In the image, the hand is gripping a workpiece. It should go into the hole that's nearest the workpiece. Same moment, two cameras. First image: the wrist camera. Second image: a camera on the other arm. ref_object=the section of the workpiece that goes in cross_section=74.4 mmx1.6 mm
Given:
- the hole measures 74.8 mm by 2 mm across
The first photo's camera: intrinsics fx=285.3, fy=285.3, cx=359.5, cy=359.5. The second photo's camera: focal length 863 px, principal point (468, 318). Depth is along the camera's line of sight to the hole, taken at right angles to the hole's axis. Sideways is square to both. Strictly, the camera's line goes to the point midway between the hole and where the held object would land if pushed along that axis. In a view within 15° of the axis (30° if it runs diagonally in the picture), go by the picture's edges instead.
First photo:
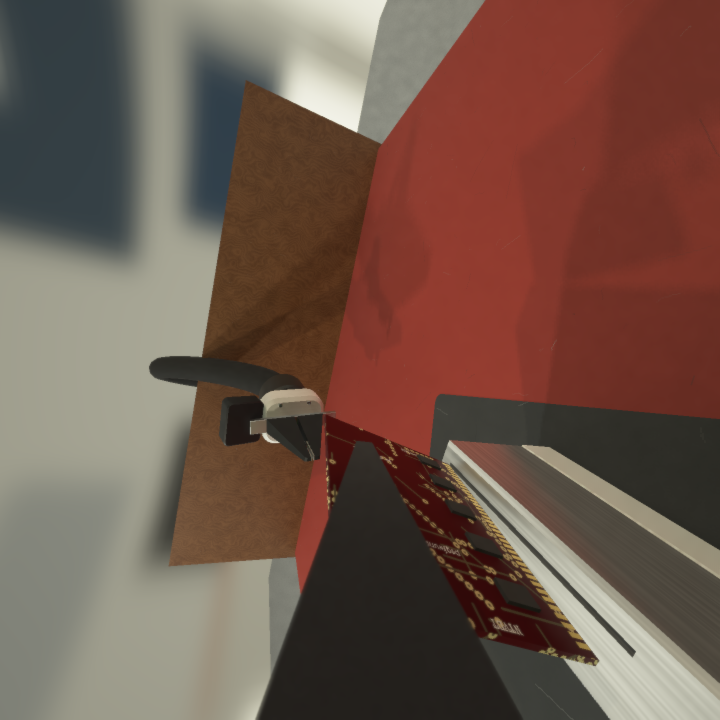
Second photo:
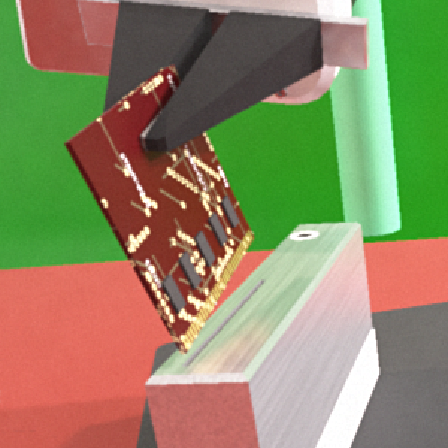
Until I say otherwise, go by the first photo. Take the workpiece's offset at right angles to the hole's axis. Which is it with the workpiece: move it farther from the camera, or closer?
Move it farther from the camera, 1.6 mm.

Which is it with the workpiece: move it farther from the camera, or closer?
Move it farther from the camera, 1.6 mm.

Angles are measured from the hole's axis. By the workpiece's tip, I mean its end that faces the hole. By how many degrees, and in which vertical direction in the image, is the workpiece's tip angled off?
16° down

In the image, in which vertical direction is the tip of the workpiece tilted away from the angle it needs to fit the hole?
Down
